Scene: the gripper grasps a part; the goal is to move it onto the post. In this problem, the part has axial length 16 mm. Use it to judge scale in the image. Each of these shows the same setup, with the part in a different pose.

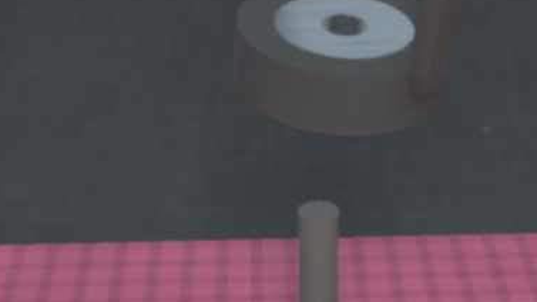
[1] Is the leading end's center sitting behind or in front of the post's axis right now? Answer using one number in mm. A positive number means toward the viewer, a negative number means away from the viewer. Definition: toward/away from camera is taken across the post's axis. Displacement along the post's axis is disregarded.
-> -5
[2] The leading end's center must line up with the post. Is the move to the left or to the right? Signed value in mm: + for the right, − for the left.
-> -5
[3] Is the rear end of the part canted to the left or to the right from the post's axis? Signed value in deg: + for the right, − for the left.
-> 4
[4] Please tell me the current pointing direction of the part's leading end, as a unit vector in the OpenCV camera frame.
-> [-0.09, 0.81, 0.58]

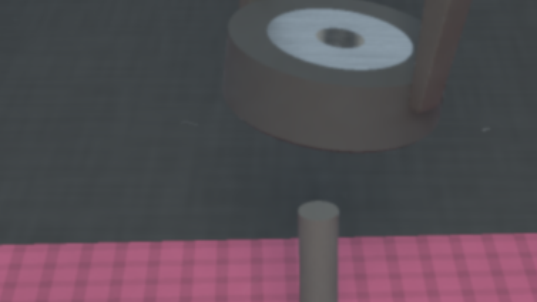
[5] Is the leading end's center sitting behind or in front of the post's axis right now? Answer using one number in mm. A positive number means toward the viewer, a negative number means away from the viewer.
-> 9
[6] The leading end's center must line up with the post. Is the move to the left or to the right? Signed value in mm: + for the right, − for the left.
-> -3
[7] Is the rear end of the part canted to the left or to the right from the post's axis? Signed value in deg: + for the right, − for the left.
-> 7
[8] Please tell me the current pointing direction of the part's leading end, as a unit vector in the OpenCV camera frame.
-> [-0.14, 0.84, 0.52]

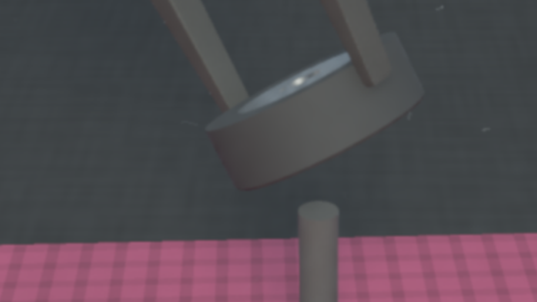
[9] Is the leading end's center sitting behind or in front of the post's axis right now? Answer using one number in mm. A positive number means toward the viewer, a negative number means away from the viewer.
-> 4
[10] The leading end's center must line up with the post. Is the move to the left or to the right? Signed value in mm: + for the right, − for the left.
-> -3
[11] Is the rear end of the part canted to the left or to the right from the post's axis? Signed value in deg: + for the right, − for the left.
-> -27
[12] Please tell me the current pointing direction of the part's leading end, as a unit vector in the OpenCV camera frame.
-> [0.44, 0.87, 0.23]

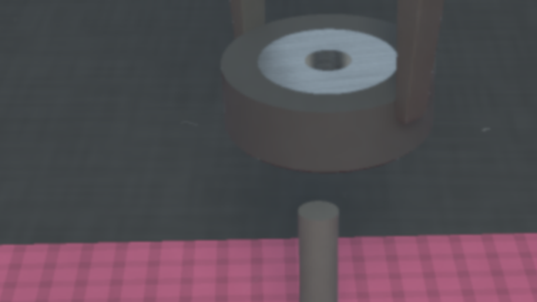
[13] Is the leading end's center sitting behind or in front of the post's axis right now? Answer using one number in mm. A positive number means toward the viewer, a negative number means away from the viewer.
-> -2
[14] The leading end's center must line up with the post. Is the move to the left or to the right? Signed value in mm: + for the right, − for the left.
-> -3
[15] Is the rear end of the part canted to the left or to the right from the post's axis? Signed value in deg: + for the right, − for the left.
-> -1
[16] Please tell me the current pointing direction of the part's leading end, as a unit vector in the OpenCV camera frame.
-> [0.00, 0.82, 0.57]

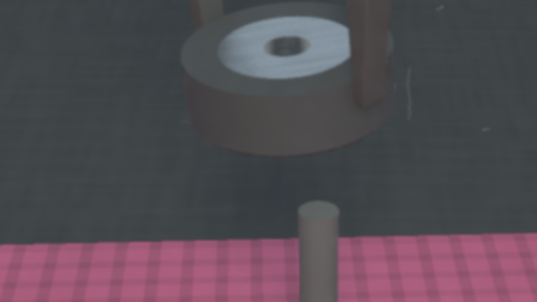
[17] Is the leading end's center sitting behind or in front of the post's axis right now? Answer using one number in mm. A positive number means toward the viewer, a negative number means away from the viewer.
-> -6
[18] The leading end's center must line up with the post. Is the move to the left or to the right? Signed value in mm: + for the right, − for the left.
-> 6
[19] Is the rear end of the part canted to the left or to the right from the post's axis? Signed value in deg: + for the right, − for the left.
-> -4
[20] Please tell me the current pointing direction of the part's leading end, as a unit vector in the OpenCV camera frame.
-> [0.05, 0.82, 0.56]

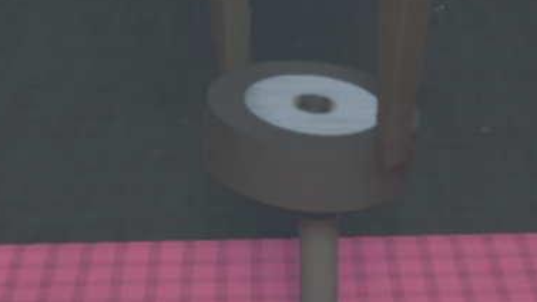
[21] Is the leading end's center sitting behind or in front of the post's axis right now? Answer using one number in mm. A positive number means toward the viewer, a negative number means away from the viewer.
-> 3
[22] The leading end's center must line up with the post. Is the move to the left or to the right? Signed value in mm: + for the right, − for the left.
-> 3
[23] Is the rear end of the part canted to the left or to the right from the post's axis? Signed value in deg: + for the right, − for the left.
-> 6
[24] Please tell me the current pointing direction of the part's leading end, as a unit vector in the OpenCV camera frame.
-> [-0.13, 0.86, 0.50]

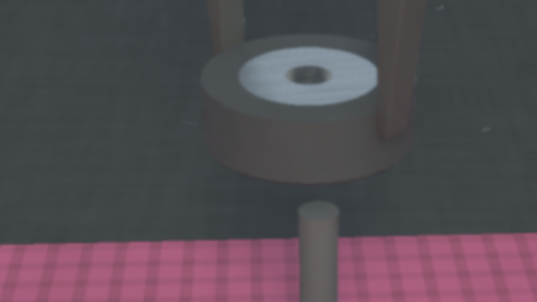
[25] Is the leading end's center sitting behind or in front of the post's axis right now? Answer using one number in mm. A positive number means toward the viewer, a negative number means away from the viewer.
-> 2
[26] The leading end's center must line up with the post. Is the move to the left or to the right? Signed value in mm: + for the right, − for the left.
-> 2
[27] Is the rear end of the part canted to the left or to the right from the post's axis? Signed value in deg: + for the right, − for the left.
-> 0
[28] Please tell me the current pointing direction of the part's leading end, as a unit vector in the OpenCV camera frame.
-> [-0.02, 0.86, 0.52]

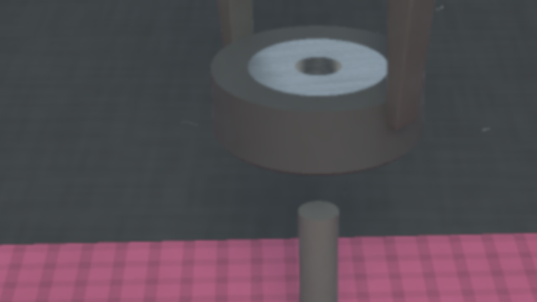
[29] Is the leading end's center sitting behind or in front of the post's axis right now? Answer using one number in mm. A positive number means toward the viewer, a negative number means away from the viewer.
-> 0
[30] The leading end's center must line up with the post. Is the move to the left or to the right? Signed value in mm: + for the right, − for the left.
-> 0
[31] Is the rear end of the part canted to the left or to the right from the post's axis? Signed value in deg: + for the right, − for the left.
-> 0
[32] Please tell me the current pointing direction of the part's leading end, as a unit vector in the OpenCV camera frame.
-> [-0.02, 0.86, 0.52]
